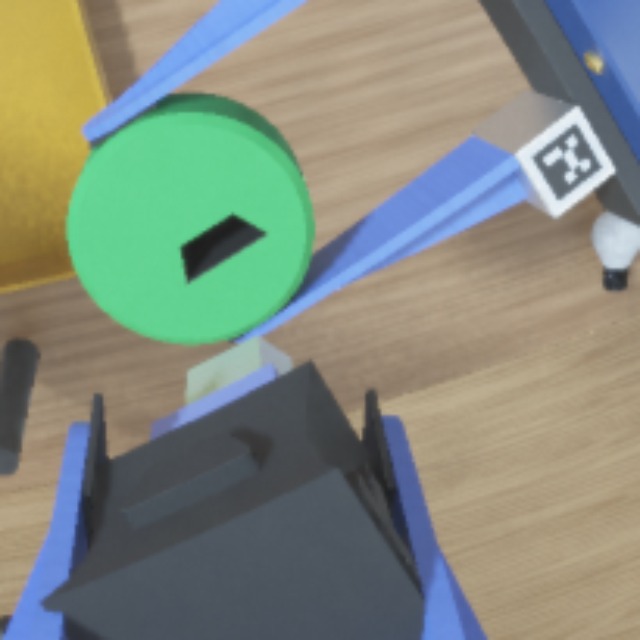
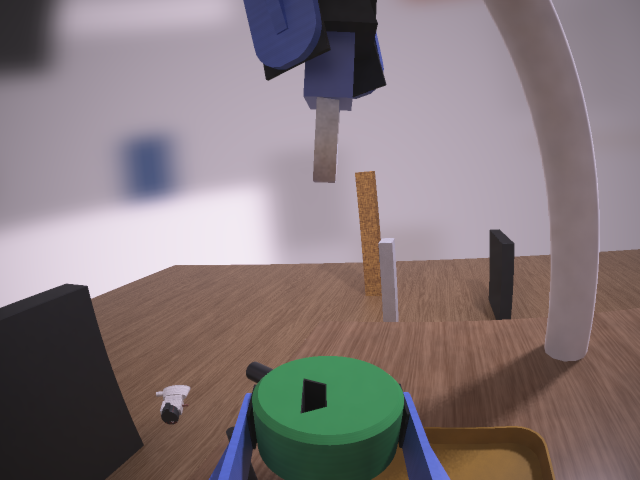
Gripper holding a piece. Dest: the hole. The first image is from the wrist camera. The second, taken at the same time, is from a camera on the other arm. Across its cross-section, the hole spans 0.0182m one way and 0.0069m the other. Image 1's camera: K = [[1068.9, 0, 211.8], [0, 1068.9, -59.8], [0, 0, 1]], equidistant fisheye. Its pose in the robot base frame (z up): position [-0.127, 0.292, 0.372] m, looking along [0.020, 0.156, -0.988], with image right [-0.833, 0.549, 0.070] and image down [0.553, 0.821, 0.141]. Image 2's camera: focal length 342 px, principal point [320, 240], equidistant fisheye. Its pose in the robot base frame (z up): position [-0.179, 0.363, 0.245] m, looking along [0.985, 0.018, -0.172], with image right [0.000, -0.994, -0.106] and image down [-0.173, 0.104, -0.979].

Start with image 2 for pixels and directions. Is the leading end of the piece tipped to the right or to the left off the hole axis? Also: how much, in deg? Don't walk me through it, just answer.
Left, 3°
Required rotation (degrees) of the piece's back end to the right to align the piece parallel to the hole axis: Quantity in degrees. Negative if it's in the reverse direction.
-3
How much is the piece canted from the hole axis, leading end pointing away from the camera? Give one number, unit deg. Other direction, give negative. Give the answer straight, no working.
1
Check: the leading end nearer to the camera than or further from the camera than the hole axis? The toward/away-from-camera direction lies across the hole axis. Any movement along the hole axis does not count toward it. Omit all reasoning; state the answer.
Nearer
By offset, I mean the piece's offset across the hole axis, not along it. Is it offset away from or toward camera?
Toward
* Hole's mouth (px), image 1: [217, 244]
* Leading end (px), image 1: [231, 366]
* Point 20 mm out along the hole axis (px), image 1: [218, 282]
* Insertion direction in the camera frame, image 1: [-0.01, -0.06, 1.00]
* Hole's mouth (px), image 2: [314, 394]
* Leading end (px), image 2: [325, 181]
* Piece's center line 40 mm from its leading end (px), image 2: [332, 30]
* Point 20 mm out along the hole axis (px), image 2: [313, 338]
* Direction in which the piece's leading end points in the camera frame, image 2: [-0.05, 0.98, 0.19]
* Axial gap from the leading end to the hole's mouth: 63.4 mm
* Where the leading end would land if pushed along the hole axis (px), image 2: [324, 401]
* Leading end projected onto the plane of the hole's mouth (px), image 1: [223, 222]
